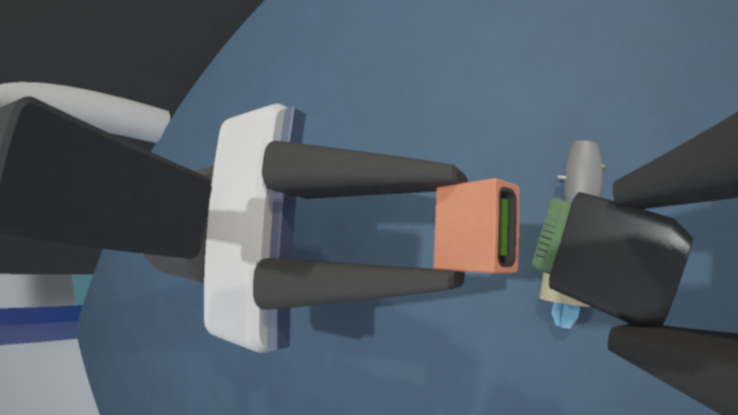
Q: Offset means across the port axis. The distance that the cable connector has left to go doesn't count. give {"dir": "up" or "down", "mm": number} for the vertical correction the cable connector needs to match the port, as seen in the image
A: {"dir": "up", "mm": 2.3}

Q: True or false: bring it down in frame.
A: False

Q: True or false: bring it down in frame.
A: False

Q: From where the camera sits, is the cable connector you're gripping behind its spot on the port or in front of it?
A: Behind

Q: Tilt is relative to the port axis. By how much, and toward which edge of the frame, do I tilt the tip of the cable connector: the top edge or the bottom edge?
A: 18° toward the bottom edge
